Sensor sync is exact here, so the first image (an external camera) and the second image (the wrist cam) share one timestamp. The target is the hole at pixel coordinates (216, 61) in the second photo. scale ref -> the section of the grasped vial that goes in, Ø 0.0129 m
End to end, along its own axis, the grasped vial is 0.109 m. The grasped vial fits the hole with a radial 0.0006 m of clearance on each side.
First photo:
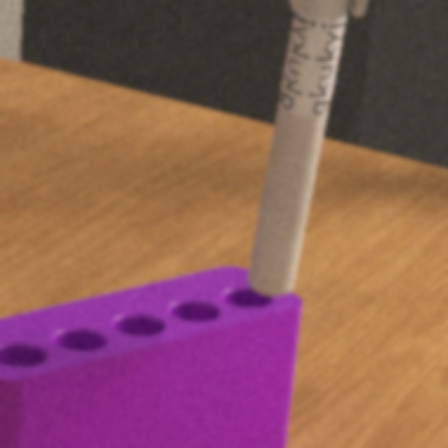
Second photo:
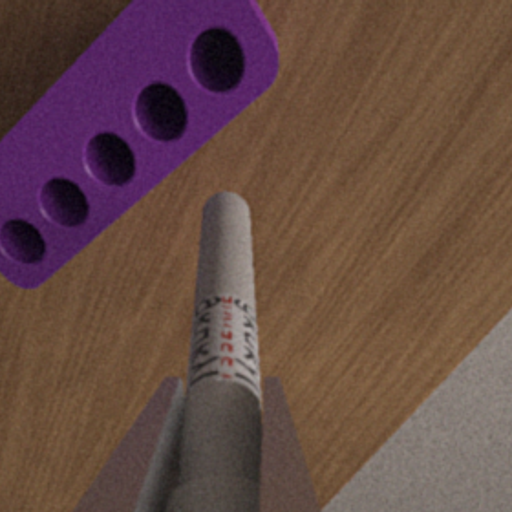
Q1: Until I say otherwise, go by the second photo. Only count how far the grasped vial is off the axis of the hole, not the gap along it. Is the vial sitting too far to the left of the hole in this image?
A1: No
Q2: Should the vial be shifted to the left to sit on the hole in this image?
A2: Yes
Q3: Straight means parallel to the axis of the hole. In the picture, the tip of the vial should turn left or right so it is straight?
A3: right
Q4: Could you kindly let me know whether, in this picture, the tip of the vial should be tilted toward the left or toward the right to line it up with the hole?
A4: The tip should be tilted toward the right.
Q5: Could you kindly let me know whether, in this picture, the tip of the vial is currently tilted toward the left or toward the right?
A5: The tip is tilted toward the left.
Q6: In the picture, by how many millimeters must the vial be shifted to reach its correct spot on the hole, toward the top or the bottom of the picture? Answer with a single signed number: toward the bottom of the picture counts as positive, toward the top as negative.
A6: -33.2 mm
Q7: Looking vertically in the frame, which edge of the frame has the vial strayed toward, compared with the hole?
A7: The bottom edge
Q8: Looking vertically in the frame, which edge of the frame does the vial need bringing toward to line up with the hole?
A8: The top edge
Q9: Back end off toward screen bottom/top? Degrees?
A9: Toward screen bottom, 5°
